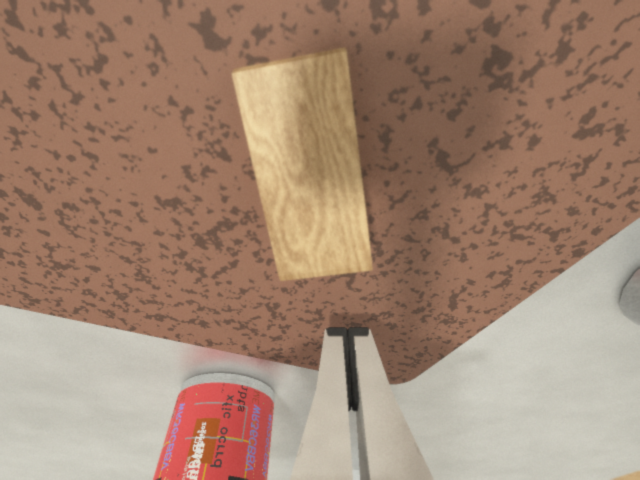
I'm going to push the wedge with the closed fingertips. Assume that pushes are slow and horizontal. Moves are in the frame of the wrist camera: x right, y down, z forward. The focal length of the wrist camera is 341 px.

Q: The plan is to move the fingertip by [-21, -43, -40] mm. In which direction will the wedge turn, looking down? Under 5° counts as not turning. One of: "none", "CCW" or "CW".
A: CW

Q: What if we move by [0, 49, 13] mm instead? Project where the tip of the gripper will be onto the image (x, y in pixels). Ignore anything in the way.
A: [344, 438]
